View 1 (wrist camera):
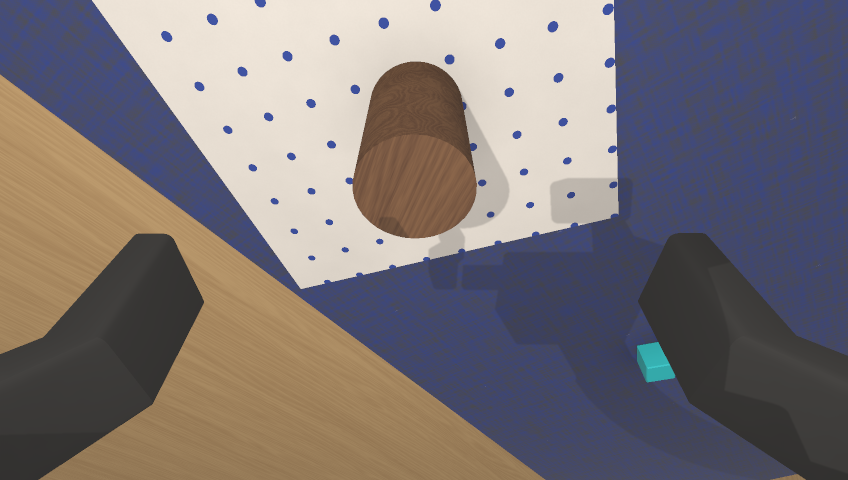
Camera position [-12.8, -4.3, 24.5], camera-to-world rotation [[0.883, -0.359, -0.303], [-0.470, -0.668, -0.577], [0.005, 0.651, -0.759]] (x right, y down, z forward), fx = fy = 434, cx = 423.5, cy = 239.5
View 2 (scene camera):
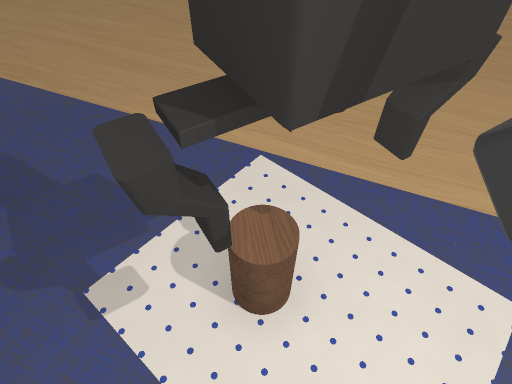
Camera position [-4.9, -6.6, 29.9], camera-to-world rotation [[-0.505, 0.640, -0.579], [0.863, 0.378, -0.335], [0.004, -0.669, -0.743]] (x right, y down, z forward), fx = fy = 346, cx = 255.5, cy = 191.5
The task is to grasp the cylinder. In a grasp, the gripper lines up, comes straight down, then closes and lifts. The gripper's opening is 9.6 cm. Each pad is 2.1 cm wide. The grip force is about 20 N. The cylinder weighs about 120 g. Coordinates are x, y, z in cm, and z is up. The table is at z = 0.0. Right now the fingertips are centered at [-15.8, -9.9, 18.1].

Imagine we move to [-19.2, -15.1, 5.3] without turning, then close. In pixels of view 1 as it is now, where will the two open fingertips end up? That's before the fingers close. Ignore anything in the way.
[319, 183] and [502, 183]

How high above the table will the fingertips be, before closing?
5.3 cm

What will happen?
It's held firmly, and lifts cleanly.

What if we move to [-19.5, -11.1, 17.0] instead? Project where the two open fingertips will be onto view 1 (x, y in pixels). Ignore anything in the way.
[142, 318] and [500, 318]

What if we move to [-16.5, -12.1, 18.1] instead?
[243, 337] and [639, 336]

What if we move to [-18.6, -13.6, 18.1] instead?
[222, 390] and [569, 389]

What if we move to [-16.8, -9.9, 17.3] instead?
[174, 261] and [595, 260]
